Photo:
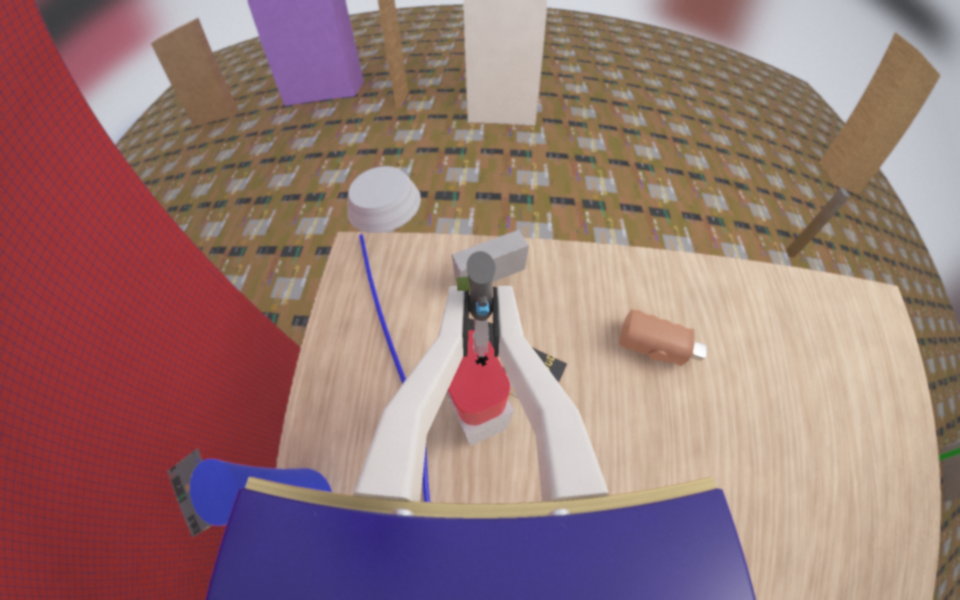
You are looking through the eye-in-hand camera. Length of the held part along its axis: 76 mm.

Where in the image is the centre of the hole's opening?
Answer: [481, 360]

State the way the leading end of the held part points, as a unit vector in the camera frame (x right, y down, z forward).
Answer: [0.00, 0.51, 0.86]

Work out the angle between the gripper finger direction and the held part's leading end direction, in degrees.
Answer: 67°

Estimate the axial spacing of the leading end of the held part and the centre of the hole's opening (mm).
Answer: 17.2 mm

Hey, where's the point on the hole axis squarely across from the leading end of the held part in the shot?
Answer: [481, 349]

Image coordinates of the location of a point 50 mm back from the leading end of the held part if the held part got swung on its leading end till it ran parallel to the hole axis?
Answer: [479, 307]

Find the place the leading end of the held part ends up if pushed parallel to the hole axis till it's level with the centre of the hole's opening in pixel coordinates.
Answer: [481, 360]

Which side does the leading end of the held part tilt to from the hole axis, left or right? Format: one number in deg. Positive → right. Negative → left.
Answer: -1

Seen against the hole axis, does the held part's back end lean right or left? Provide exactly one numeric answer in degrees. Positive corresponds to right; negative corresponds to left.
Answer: +1

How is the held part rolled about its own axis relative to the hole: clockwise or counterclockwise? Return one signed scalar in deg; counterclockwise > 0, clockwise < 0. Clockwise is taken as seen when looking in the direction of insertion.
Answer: -20

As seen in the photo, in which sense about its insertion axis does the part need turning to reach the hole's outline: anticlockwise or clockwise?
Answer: anticlockwise
